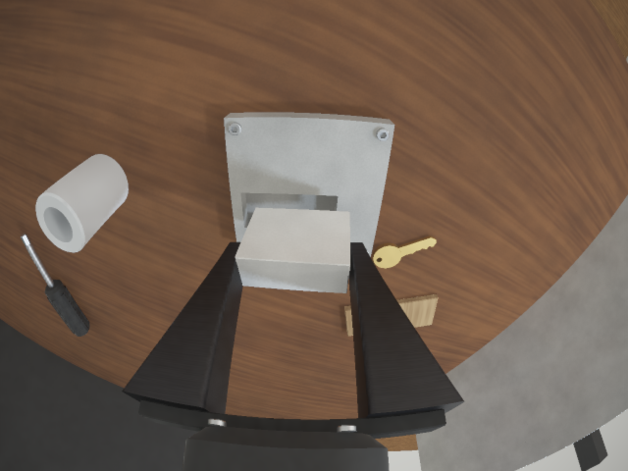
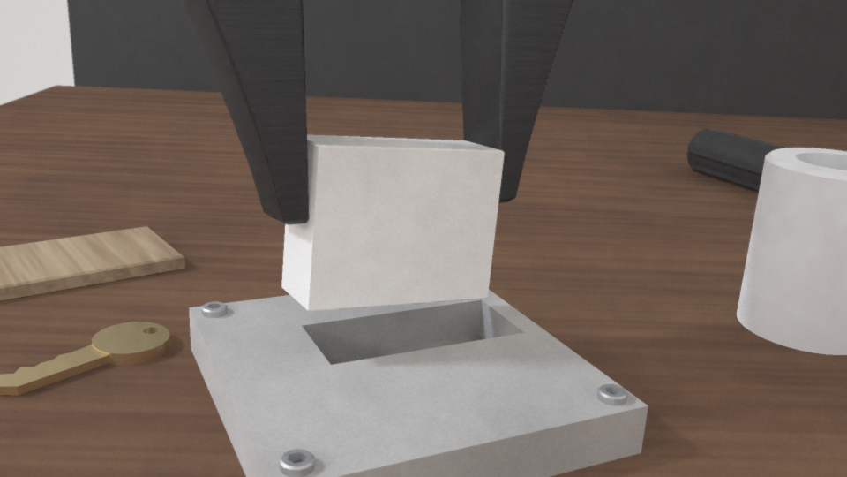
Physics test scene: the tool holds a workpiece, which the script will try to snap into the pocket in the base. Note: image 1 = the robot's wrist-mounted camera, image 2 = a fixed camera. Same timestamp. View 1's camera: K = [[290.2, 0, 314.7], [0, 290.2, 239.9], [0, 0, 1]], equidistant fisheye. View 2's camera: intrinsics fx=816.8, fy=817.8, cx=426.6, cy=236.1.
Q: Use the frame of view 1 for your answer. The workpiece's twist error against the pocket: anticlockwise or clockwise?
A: The twist error is anticlockwise.
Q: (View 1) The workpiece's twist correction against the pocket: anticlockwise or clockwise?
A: The twist correction is clockwise.
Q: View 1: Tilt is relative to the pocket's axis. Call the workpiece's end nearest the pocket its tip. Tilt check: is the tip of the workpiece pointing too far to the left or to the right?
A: right
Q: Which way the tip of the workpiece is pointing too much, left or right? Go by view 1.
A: It points too much to the right.
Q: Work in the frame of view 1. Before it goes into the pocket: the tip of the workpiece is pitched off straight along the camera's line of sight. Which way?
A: Toward the lens
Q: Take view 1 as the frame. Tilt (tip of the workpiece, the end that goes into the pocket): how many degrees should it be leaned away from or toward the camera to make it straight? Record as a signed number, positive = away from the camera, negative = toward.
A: 4°
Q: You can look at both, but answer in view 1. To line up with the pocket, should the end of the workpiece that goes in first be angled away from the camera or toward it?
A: away
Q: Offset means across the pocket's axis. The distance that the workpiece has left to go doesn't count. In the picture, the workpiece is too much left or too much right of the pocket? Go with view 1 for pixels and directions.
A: Too much right
